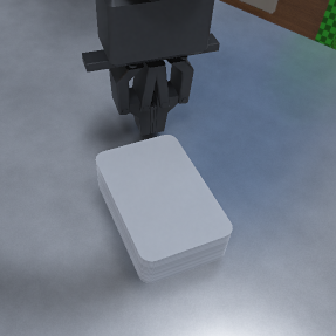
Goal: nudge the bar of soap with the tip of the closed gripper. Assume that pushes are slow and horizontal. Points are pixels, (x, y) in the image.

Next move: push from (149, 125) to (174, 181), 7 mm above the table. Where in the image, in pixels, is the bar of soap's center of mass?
(159, 203)

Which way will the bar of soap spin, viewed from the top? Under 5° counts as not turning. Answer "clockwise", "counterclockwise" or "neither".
clockwise
